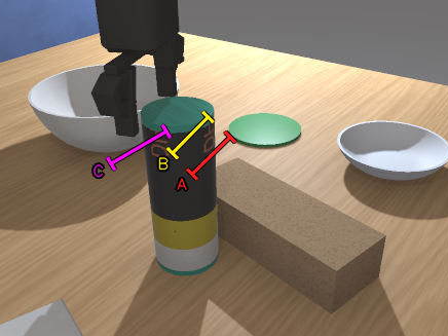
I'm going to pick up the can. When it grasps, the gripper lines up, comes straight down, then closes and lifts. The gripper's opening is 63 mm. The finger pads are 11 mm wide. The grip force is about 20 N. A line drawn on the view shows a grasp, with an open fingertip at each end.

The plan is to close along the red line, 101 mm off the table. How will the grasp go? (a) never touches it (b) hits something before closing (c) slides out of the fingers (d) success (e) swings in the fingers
c
